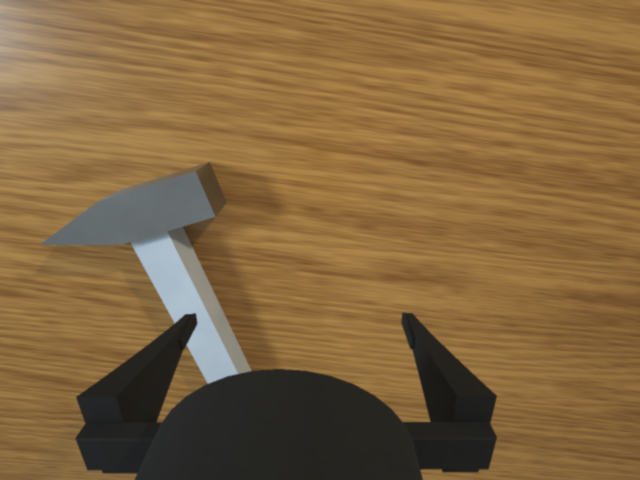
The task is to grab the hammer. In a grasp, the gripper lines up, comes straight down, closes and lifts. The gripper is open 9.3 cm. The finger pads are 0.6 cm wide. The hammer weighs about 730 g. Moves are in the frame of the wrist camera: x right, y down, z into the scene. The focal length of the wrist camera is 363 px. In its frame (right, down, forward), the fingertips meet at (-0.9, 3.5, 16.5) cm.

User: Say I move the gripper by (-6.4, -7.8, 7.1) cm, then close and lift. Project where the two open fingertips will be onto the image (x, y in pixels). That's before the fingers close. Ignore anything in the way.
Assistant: (136, 174) and (278, 173)

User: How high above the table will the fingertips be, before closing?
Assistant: 1.2 cm

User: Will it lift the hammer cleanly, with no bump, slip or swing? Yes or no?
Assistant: No
